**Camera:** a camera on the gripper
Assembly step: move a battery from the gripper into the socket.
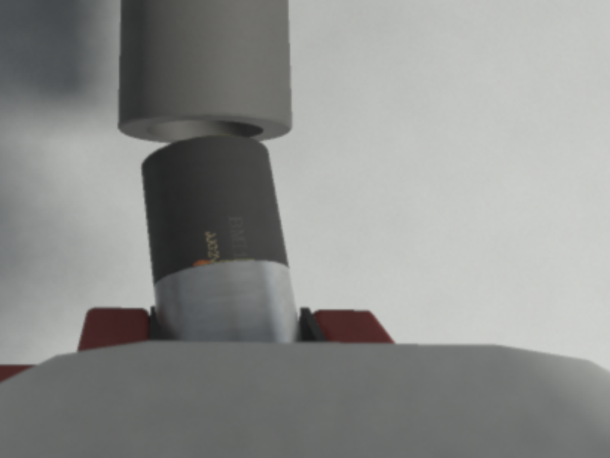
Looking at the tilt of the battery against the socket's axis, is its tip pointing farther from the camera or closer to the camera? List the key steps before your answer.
If it were straight, the battery would be seen about 82° from end-on
It's seen about 69° from end-on
Its back end leans 82 - 69 = 13° closer to the camera, so its tip points farther from the camera
Answer: Farther
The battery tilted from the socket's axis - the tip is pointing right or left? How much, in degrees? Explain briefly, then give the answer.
Tip at (204, 158)
20 mm back along its center line: (221, 281)
If it were straight, that would be at (205, 285)
The difference has a component of 16.4 px right
At about 6.45 px/mm, that's 16.4 / 6.45 = 2.5 mm
Its back end leans asin(2.5 / 20) = 7° that way, so its tip points left
Answer: Left, 7°
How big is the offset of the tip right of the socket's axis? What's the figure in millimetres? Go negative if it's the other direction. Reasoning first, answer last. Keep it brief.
Tip at (204, 158), socket at (204, 131)
Gap along the axis ≈ 7.3 mm
Pushed straight in, it lands at (204, 114)
Its miss has a component of 0.4 px left
Scale that way ≈ 5.76 px/mm
Offset = 0.4 / 5.76 = 0.1 mm
Answer: -0.1
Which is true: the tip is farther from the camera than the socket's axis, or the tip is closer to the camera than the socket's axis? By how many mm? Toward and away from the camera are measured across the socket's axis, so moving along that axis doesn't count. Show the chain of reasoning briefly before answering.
Tip at (204, 158), socket at (204, 131)
Gap along the axis ≈ 7.3 mm
Pushed straight in, it lands at (204, 114)
Its miss has a component of 16.3 px closer to the camera
Scale that way ≈ 1.06 px/mm
Offset = 16.3 / 1.06 = 15.4 mm
Answer: Closer, 15.4 mm
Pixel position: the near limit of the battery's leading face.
(202, 134)
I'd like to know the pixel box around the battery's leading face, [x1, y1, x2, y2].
[141, 133, 267, 181]
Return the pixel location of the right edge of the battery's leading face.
(267, 151)
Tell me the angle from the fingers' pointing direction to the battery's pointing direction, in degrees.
61°
